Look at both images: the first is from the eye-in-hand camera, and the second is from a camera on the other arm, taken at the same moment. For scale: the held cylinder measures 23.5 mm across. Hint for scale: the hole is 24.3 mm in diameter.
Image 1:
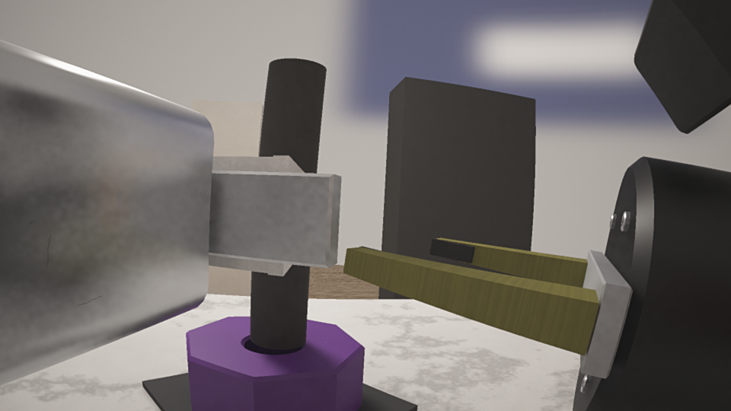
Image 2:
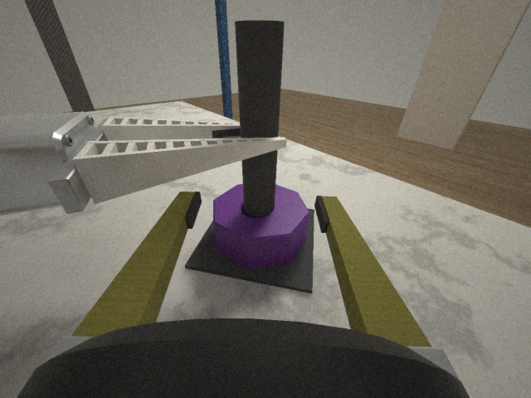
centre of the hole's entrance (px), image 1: (272, 342)
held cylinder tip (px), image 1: (278, 338)
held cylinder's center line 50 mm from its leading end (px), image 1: (283, 219)
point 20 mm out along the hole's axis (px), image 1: (273, 296)
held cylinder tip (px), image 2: (259, 206)
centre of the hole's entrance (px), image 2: (256, 207)
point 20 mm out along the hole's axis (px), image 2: (256, 185)
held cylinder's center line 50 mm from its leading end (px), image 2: (259, 144)
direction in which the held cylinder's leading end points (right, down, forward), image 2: [0.00, 0.81, 0.58]
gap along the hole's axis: 2 mm
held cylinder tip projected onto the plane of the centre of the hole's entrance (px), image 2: (259, 207)
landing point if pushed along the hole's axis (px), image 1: (278, 342)

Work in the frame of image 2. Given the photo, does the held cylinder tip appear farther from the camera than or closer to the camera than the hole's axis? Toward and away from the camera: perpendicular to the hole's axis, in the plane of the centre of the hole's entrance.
closer

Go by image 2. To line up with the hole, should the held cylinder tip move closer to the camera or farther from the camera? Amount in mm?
farther, 1 mm

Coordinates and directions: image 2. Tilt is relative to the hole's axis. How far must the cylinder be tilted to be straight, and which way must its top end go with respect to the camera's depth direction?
2 degrees, top end away from the camera

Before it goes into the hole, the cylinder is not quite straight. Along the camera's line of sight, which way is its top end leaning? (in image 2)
Toward the camera

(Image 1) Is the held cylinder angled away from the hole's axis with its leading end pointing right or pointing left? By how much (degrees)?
left, 1 deg

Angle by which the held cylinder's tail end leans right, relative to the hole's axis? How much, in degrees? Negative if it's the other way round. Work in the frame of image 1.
1

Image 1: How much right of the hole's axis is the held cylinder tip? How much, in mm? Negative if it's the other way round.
2
